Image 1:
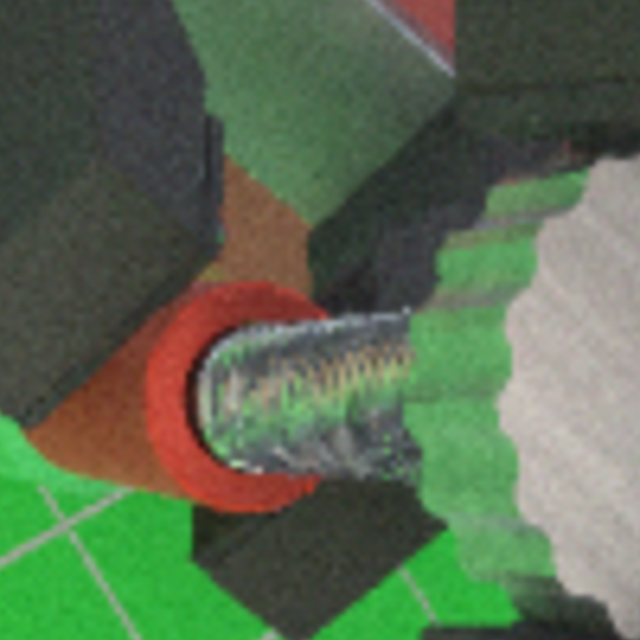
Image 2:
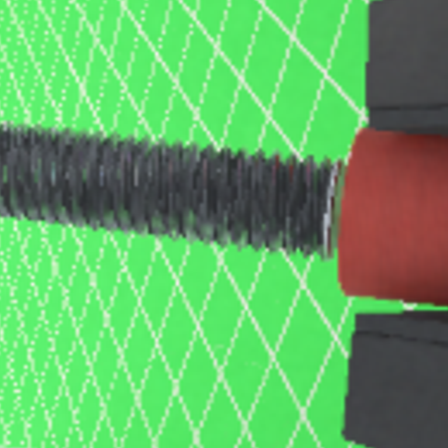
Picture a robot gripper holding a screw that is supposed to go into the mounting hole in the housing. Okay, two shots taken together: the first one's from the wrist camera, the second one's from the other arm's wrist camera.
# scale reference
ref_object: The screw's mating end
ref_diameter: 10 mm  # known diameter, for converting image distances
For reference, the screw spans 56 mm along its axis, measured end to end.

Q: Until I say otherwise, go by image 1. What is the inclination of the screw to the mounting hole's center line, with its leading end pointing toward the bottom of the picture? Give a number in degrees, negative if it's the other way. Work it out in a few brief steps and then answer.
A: Leading end at [261, 399]
30 mm back along its center line: [467, 395]
If it were straight, that would be at [463, 419]
The difference has a component of 24.0 px toward the top of the picture
At about 18.39 px/mm, that's 24.0 / 18.39 = 1.3 mm
Its back end leans asin(1.3 / 30) = 2° that way, so its leading end points toward the bottom of the picture
So: 2
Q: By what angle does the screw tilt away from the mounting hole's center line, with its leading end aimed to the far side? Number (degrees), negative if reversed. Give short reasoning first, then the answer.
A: Leading end at [261, 399]
30 mm back along its center line: [467, 395]
If it were straight, that would be at [463, 419]
The difference has a component of 2.4 px to the far side
At about 15.98 px/mm, that's 2.4 / 15.98 = 0.2 mm
Its back end leans asin(0.2 / 30) = 0° that way
So: 0
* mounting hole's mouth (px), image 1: [254, 397]
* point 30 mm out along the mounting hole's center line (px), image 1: [453, 416]
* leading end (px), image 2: [338, 209]
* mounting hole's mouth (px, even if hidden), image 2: [351, 211]
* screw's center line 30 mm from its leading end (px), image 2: [36, 173]
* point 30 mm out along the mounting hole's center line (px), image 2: [51, 180]
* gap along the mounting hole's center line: 1.3 mm
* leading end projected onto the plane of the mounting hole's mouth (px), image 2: [351, 211]
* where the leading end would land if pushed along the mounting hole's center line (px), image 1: [253, 398]
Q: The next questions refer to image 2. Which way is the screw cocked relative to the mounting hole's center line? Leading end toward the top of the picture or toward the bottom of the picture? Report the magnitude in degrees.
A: down, 1°
